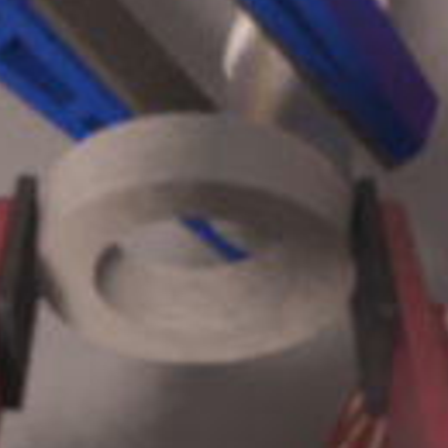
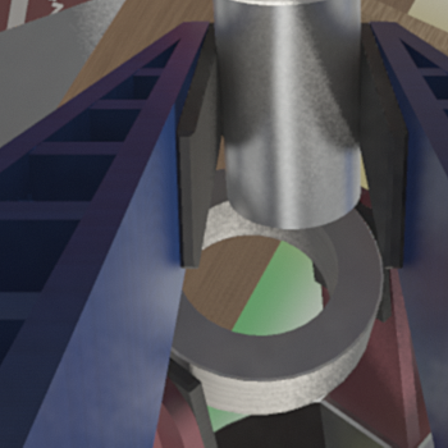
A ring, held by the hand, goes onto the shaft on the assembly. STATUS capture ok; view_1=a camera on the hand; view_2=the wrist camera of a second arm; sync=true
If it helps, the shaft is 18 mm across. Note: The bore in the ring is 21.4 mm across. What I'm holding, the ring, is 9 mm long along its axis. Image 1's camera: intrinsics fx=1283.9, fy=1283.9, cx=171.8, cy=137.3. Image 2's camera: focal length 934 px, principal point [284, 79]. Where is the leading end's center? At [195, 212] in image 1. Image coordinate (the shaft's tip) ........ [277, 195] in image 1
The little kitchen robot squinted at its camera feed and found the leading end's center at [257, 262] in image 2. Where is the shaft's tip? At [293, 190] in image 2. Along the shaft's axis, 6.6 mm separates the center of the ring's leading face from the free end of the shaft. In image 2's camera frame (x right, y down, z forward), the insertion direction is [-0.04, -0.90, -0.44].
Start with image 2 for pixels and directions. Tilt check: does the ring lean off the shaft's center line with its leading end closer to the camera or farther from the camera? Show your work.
Leading end at [257, 262]
10 mm back along its center line: [252, 303]
If it were straight, that would be at [261, 321]
The difference has a component of 15.7 px farther from the camera
At about 4.8 px/mm, that's 15.7 / 4.8 = 3.3 mm
Its rear end leans asin(3.3 / 10) = 19° that way, so its leading end points closer to the camera
Answer: Closer
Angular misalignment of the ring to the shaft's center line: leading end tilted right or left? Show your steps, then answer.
Leading end at [257, 262]
10 mm back along its center line: [252, 303]
If it were straight, that would be at [261, 321]
The difference has a component of 8.4 px left
At about 7.26 px/mm, that's 8.4 / 7.26 = 1.2 mm
Its rear end leans asin(1.2 / 10) = 7° that way, so its leading end points right
Answer: Right
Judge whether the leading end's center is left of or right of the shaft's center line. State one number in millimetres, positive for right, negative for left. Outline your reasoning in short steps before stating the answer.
Leading end at [257, 262], shaft at [293, 190]
Gap along the axis ≈ 6.6 mm
Pushed straight on, it lands at [255, 220]
Its miss has a component of 39.8 px left
Scale that way ≈ 7.59 px/mm
Offset = 39.8 / 7.59 = 5.2 mm
Answer: -5.2
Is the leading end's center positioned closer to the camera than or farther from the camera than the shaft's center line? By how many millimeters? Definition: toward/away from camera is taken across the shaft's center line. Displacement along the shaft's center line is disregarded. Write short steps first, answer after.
Image 2: leading end at [257, 262], shaft at [293, 190]
Image 1: leading end at [195, 212], shaft at [277, 195]
Let g be the gap along the axis, d the offset away from image 2's camera, and s the offset to the right in image 2
s ≈ -5.2 mm
In image 2 it looks 9.2 mm out along the axis: 0.84 g - 0.54 d - 0.01 s = 9.2
In image 1 it looks 3.5 mm out along the axis: 0.56 g + 0.53 d - 0.64 s = 3.5
Solving: g = 6.6 mm, d = -6.7 mm
Answer: Closer, 6.7 mm
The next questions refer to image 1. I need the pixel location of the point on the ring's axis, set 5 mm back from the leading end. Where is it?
[194, 250]
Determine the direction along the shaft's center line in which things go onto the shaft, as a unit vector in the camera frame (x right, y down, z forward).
[0.17, -0.51, 0.84]
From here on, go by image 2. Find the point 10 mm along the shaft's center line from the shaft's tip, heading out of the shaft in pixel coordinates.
[296, 251]
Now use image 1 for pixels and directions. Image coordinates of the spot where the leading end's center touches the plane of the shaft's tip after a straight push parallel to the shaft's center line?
[204, 180]
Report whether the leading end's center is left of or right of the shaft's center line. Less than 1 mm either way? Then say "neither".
Left
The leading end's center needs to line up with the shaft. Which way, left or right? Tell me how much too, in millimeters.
Right, 8.5 mm
